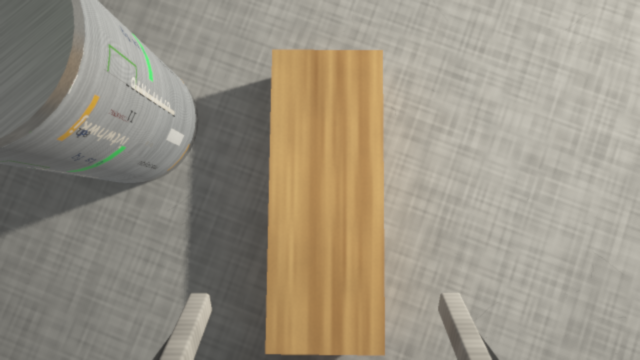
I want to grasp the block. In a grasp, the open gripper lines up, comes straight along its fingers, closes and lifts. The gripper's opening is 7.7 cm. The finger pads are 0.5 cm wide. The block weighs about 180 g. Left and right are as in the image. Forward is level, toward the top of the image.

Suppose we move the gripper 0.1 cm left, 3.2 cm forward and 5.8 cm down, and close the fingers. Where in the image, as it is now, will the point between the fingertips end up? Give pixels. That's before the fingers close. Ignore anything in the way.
(322, 209)

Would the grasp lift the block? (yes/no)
yes

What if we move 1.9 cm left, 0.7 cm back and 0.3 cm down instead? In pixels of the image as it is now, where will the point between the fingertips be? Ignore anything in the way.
(268, 319)

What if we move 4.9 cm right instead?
(469, 301)

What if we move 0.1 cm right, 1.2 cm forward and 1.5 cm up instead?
(329, 273)

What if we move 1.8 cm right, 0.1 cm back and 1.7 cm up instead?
(387, 320)
